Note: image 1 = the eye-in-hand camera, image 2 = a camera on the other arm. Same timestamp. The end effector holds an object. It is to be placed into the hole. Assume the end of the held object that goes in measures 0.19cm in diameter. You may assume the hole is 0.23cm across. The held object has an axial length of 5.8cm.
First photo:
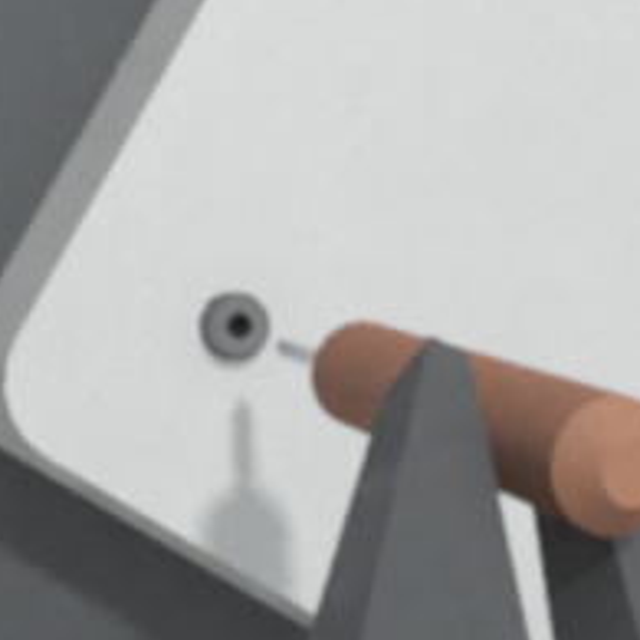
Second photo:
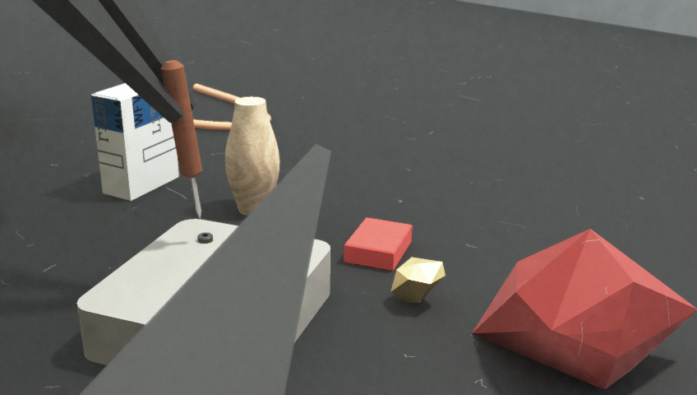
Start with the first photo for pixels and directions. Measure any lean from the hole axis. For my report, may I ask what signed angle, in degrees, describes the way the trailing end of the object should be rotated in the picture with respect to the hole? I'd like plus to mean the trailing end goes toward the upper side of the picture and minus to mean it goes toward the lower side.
+6°

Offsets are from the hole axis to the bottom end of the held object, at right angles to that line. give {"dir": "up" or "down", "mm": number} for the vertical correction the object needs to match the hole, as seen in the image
{"dir": "up", "mm": 1.4}

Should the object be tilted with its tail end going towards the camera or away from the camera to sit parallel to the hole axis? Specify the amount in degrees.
1 degree away
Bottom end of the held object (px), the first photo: [277, 343]
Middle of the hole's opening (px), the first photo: [239, 325]
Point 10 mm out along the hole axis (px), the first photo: [282, 326]
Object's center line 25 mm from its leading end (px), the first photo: [397, 387]
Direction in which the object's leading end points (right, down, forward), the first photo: [-0.19, -0.06, 0.98]
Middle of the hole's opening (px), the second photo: [205, 235]
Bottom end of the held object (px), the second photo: [200, 218]
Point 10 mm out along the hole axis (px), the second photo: [203, 210]
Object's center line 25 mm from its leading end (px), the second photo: [188, 153]
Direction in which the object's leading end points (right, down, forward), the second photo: [0.09, 0.92, 0.39]
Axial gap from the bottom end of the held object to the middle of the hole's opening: 7.3 mm
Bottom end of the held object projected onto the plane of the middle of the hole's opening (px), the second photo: [201, 236]
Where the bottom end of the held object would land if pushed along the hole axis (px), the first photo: [245, 342]

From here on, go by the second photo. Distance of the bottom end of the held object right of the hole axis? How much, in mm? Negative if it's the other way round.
-1.4

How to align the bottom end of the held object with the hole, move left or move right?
Right
